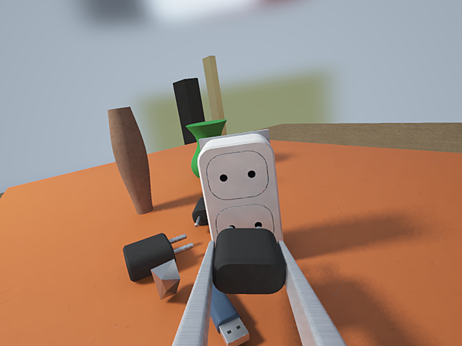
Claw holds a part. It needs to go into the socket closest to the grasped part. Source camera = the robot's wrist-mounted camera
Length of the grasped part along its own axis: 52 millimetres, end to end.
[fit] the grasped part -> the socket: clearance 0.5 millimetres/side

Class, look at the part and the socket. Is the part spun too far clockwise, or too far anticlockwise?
clockwise
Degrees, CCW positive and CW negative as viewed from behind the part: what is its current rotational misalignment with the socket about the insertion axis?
-8°
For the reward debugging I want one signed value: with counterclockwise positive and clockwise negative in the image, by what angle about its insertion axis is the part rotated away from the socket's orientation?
-8°
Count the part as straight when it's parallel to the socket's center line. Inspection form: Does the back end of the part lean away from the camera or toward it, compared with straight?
The back end leans 2° toward the camera.
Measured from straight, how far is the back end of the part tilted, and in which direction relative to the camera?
2°, toward the camera
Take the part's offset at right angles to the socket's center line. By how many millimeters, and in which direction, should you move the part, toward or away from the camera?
3.7 mm away from the camera
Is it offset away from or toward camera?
Toward
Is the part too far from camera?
No
